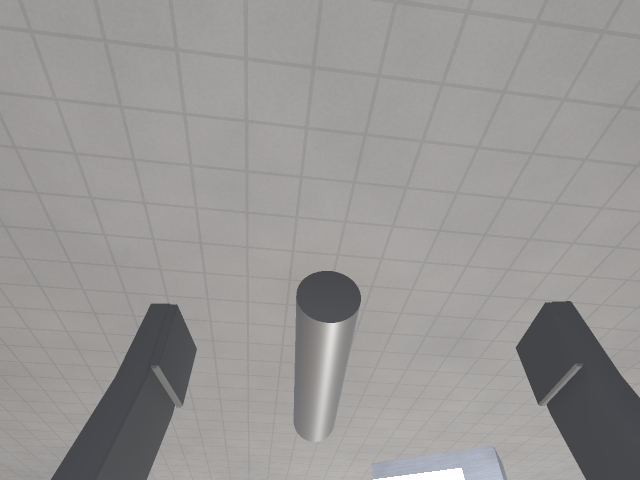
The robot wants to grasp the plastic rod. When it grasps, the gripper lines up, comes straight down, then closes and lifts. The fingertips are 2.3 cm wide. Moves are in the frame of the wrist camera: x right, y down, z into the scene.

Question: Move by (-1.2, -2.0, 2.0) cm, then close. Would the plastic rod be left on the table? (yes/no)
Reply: yes

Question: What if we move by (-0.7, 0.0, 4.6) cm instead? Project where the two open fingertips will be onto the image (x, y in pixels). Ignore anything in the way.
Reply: (209, 301) and (449, 300)

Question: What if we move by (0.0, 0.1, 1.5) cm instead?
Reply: (203, 320) and (503, 318)
